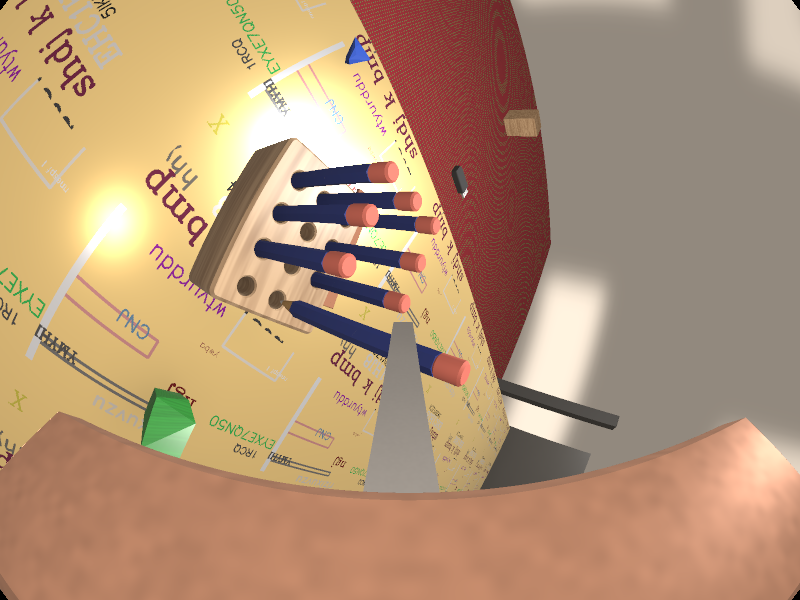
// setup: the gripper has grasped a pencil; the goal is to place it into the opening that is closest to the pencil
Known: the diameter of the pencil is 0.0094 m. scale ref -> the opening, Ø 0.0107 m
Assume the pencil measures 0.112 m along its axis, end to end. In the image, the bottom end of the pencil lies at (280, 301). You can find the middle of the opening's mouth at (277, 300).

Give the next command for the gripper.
It's lined up and straight, so push it straight in.
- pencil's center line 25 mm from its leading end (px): (306, 312)
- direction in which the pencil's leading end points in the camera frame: [-0.79, -0.22, 0.57]
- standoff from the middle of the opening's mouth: 3 mm
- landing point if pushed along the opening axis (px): (277, 300)
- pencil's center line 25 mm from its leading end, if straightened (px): (305, 312)
